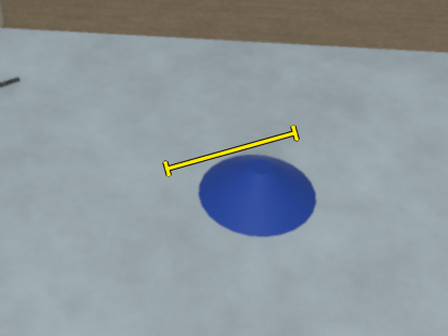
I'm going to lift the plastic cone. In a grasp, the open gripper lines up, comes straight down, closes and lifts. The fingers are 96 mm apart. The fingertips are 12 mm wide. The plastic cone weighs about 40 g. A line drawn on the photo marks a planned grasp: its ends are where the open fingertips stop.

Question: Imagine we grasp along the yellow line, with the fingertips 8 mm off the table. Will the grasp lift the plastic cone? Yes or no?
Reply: No
